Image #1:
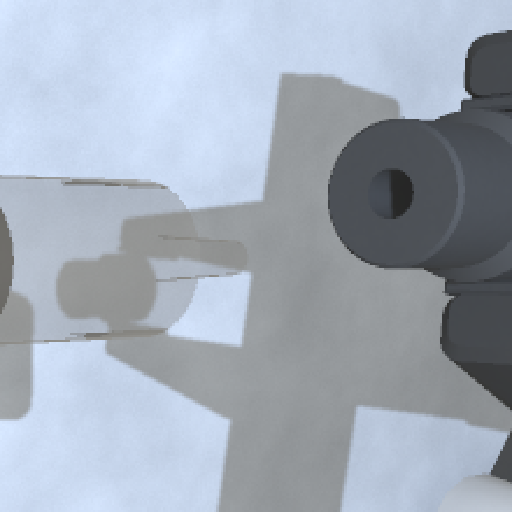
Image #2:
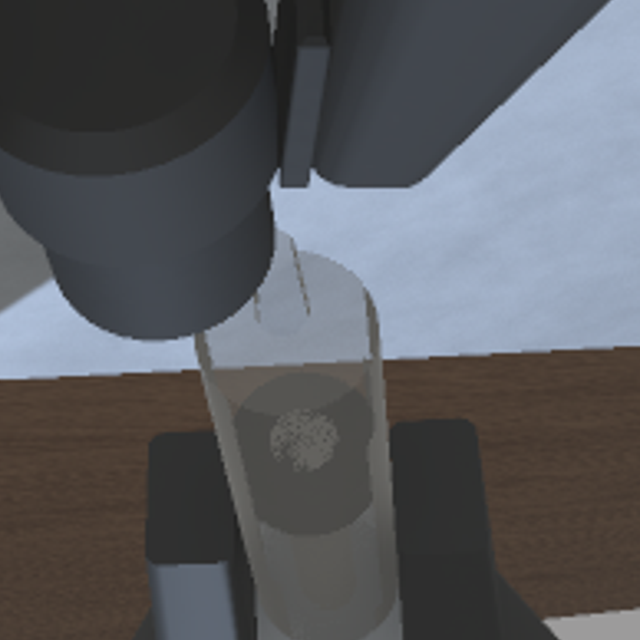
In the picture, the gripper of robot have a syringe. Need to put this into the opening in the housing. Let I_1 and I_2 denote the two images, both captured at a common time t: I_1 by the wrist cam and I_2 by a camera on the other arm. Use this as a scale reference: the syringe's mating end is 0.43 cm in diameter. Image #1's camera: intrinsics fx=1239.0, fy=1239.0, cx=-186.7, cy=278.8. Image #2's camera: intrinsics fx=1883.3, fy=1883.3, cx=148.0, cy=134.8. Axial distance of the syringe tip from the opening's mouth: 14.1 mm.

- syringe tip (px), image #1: (233, 257)
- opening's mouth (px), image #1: (390, 193)
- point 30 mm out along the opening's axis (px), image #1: (174, 187)
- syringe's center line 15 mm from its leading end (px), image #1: (122, 258)
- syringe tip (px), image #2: (272, 249)
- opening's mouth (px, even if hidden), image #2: (163, 242)
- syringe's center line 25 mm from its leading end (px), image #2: (297, 397)
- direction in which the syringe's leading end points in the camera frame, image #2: [-0.14, -0.55, -0.82]
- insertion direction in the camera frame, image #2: [-0.14, -0.55, -0.82]
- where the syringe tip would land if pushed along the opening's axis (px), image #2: (254, 143)
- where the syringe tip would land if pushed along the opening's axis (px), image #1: (327, 256)

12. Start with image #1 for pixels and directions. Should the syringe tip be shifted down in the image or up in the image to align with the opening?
up

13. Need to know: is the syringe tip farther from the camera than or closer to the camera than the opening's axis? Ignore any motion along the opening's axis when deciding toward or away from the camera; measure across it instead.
farther

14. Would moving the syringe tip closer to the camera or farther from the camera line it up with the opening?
closer

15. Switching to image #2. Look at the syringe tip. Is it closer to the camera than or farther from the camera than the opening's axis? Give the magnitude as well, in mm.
6.2 mm farther
